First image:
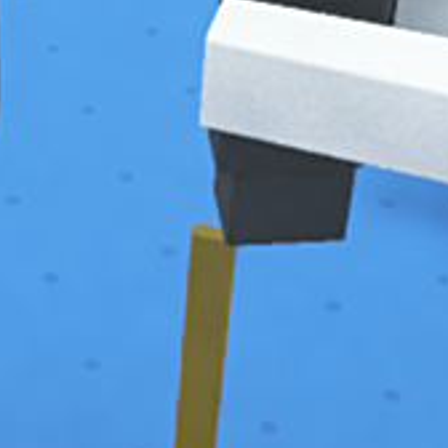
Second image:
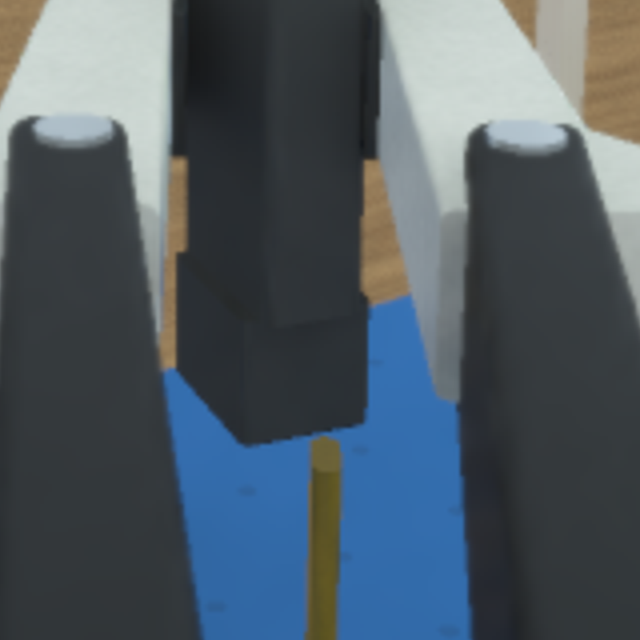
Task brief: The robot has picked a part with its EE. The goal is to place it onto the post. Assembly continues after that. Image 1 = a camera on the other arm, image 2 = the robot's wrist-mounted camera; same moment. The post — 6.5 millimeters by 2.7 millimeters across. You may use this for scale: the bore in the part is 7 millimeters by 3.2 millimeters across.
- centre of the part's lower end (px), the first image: [278, 215]
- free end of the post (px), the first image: [214, 232]
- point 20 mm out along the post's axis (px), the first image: [226, 110]
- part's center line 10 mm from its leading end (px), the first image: [286, 152]
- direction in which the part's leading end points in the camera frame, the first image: [-0.07, 0.78, 0.62]
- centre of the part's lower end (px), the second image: [268, 397]
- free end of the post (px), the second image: [326, 454]
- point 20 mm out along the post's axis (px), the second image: [332, 241]
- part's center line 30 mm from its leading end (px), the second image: [272, 51]
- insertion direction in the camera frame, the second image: [-0.01, 0.98, 0.22]
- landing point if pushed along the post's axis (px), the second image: [266, 504]
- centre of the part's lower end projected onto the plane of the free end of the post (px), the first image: [271, 273]
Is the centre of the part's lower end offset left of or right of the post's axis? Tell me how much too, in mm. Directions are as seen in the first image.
right, 7.8 mm
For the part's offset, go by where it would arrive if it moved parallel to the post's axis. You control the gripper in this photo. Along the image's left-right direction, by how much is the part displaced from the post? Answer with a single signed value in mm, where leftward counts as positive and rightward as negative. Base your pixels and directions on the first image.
-7.8 mm
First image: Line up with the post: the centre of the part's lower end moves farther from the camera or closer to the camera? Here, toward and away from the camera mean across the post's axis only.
farther
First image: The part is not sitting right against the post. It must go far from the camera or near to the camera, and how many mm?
Far from the camera, by 6.8 mm.
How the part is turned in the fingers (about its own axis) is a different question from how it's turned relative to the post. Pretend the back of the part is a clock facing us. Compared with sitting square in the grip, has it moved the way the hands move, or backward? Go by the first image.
It has moved backward, 22°.
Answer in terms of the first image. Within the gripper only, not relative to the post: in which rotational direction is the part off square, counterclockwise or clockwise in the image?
Counterclockwise
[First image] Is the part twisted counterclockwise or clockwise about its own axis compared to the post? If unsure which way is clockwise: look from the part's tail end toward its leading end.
counterclockwise
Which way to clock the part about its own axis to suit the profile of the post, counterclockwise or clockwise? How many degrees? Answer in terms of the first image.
clockwise, 22 deg
